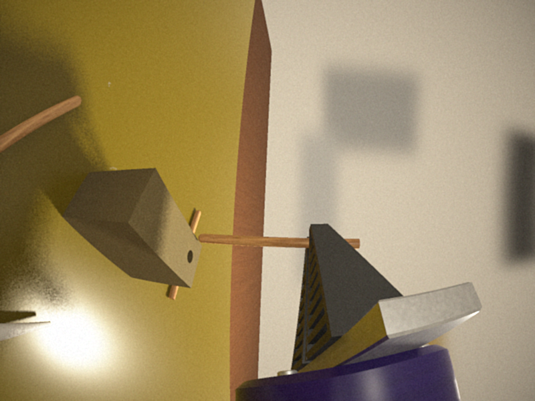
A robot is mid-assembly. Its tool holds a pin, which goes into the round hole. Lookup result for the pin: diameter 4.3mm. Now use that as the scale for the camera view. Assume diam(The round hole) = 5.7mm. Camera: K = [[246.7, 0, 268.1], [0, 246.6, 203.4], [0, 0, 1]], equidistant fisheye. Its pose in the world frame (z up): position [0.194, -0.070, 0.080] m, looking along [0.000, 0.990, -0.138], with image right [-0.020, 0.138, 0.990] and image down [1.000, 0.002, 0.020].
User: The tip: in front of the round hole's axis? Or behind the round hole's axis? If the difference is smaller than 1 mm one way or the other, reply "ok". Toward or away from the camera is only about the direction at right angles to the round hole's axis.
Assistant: behind
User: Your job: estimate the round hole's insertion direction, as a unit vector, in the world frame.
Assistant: [0.00, 0.00, -1.00]
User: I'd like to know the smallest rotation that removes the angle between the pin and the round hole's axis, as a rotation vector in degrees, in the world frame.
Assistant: [0, 0, 0]
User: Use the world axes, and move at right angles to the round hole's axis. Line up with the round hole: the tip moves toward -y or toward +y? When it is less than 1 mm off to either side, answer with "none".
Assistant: -y
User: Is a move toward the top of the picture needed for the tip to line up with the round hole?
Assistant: no
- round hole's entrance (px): (190, 256)
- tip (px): (198, 237)
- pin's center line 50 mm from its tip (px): (311, 243)
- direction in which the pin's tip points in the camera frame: [-0.99, -0.02, 0.14]
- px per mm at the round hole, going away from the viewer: 1.0
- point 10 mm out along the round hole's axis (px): (211, 258)
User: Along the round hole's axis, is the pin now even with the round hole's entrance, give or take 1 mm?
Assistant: yes
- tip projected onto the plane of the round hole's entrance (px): (198, 237)
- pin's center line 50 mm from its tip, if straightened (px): (311, 243)
